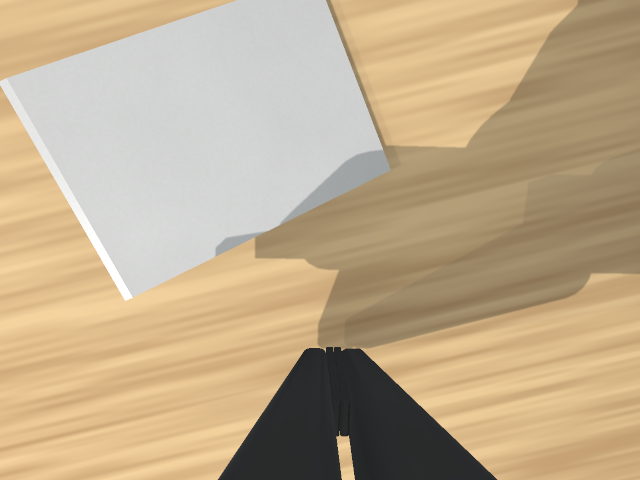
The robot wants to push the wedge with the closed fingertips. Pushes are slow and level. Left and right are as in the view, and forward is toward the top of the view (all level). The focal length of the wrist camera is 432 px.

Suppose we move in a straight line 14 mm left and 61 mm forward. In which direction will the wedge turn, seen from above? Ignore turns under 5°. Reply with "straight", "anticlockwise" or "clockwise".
anticlockwise

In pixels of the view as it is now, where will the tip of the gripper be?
[282, 151]

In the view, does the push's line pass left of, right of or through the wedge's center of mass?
Right of it
